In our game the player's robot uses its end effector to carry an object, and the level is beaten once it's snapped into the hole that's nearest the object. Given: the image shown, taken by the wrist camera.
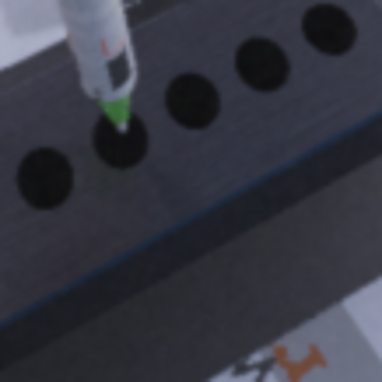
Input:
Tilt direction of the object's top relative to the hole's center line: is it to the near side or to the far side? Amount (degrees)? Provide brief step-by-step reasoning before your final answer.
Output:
Lower end at (122, 129)
30 mm back along its center line: (104, 58)
If it were straight, that would be at (124, 75)
The difference has a component of 16.1 px to the far side
At about 5.4 px/mm, that's 16.1 / 5.4 = 3.0 mm
Its top leans asin(3.0 / 30) = 6° that way, so its lower end points to the near side
So: far side, 6°
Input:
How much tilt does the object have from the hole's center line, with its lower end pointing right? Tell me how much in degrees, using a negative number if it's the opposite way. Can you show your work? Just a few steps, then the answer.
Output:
Lower end at (122, 129)
30 mm back along its center line: (104, 58)
If it were straight, that would be at (124, 75)
The difference has a component of 20.7 px left
At about 5.39 px/mm, that's 20.7 / 5.39 = 3.8 mm
Its top leans asin(3.8 / 30) = 7° that way, so its lower end points right
So: +7
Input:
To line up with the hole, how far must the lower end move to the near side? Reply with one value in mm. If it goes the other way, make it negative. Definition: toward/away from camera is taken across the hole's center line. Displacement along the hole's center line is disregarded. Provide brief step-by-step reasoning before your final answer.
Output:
Lower end at (122, 129), hole at (120, 138)
Gap along the axis ≈ 5.2 mm
Pushed straight in, it lands at (122, 137)
Its miss has a component of 1.6 px to the far side
Scale that way ≈ 5.01 px/mm
Offset = 1.6 / 5.01 = 0.3 mm
So: +0.3
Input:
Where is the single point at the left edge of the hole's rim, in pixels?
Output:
(91, 136)
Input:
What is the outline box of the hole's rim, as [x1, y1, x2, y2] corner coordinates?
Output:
[91, 108, 148, 169]
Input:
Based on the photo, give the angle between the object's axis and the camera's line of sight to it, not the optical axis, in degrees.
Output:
24°
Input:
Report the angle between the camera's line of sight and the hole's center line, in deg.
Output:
17°
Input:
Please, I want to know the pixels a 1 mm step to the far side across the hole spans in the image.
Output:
5.0
